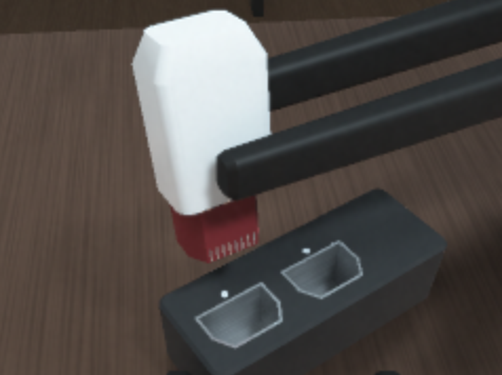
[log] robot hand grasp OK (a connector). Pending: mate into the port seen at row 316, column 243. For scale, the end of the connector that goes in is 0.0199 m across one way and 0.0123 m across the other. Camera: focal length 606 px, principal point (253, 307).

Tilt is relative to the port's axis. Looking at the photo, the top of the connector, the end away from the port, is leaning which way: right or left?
left
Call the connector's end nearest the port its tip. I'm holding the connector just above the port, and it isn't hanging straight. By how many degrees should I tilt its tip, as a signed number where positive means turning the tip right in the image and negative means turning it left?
-4°
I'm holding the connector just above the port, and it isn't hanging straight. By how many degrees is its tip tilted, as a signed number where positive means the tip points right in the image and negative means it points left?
4°
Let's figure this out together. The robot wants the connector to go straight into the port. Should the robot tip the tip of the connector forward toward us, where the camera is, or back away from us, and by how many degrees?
Back away from us, 8 degrees.
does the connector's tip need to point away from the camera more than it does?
yes
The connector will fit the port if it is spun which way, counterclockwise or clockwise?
counterclockwise
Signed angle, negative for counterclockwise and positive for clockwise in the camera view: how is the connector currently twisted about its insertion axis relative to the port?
6°
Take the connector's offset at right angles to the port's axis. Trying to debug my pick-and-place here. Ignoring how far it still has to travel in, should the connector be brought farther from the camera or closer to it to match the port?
Closer
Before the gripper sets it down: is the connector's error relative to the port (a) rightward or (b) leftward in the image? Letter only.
b
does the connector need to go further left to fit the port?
no
